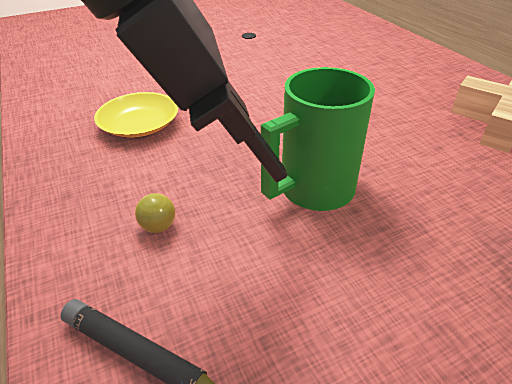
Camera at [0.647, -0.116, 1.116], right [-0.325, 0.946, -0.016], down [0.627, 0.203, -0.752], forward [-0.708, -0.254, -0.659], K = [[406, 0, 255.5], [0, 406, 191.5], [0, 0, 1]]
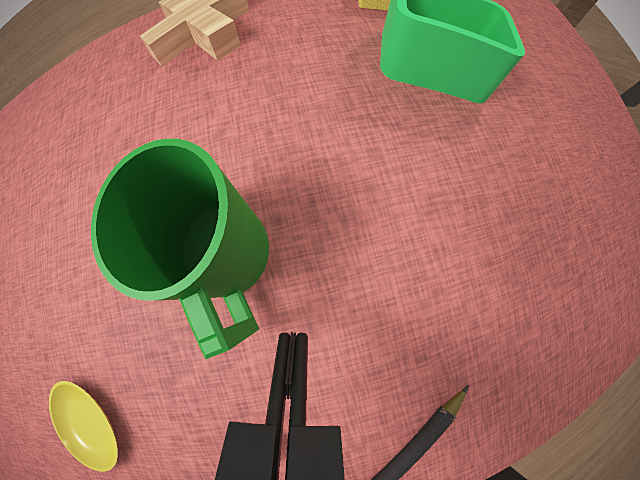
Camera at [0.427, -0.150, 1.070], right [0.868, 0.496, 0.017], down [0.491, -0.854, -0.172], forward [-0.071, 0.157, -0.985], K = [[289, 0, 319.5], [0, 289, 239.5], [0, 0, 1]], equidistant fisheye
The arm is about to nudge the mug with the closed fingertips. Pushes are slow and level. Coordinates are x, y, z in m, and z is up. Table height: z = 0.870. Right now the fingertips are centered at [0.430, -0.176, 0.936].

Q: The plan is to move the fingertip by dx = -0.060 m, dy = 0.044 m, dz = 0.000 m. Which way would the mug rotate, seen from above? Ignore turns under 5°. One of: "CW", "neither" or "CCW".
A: CCW

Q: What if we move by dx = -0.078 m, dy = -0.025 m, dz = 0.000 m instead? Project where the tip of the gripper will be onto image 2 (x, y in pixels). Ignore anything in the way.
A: [142, 297]

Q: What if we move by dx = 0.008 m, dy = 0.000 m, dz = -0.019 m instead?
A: [309, 341]

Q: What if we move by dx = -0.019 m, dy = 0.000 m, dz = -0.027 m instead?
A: [267, 314]

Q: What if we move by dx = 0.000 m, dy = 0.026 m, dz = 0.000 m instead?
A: [322, 291]

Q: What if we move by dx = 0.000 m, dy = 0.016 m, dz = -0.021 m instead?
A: [311, 308]

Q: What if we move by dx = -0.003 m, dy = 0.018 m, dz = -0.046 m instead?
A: [309, 300]

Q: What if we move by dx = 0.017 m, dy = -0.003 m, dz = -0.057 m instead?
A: [319, 341]

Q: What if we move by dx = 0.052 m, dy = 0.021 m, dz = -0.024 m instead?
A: [396, 343]
